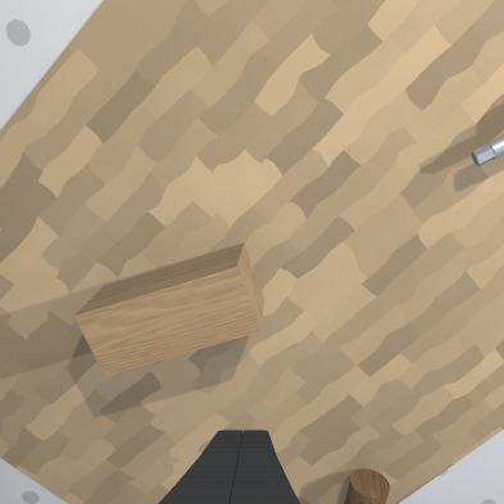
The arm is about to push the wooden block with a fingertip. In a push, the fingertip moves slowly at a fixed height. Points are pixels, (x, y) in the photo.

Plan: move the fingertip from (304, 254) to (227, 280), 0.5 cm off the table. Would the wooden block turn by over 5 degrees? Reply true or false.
false
